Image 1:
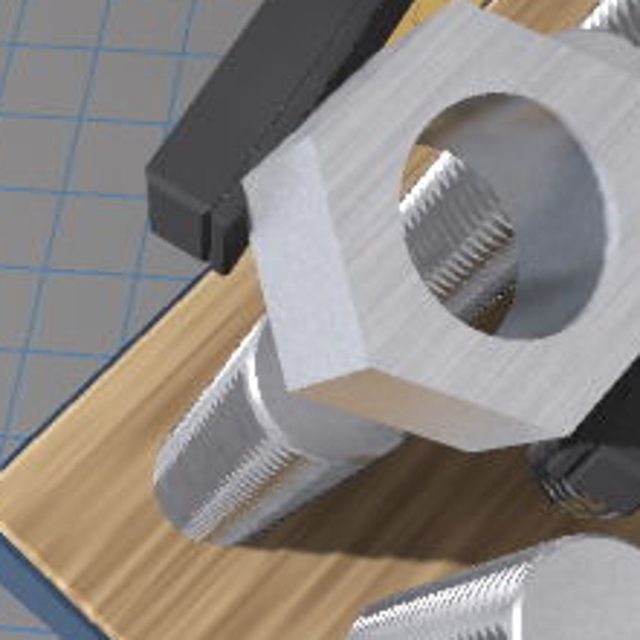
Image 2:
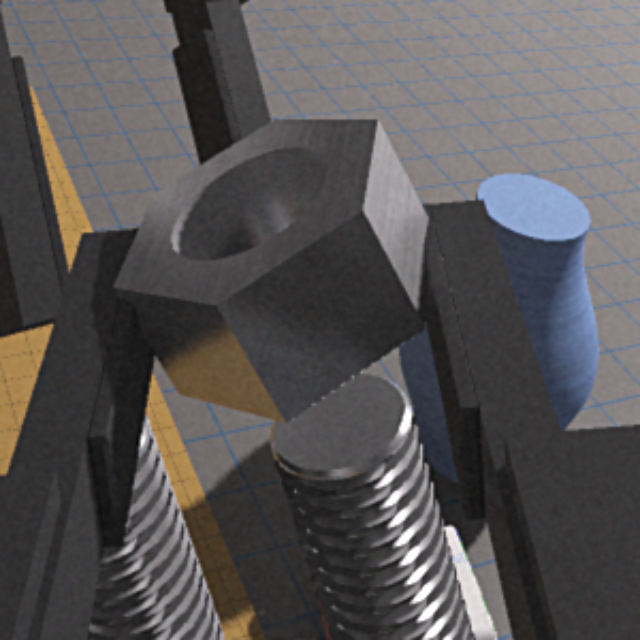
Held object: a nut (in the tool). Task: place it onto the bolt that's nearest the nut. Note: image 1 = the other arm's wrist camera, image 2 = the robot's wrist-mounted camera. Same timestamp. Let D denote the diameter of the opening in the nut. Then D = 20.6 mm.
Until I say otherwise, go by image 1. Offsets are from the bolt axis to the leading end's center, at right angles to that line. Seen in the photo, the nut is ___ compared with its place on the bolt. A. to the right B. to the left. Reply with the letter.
A
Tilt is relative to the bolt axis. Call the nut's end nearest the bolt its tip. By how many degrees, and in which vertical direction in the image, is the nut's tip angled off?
4° up
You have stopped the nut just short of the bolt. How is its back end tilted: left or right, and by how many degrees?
Right, 10°
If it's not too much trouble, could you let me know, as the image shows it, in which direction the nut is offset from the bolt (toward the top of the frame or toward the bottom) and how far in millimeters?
Toward the top of the frame, 6.0 mm
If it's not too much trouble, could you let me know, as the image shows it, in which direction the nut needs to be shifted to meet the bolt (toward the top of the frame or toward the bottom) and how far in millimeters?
Toward the bottom of the frame, 6.0 mm
